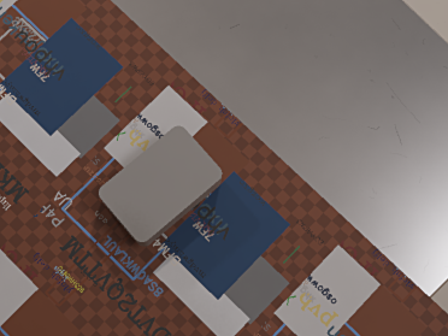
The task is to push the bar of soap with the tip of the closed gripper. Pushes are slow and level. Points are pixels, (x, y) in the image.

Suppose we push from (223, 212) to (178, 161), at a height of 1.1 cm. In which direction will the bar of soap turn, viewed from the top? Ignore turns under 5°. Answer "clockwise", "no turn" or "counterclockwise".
counterclockwise
